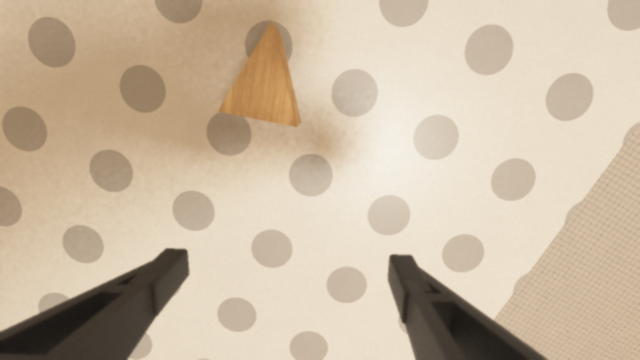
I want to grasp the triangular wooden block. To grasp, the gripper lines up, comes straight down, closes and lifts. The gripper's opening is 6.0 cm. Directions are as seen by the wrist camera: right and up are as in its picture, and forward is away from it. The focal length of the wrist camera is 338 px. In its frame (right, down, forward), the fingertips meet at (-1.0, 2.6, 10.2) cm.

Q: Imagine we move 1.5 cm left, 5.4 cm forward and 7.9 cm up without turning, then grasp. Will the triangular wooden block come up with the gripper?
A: No.
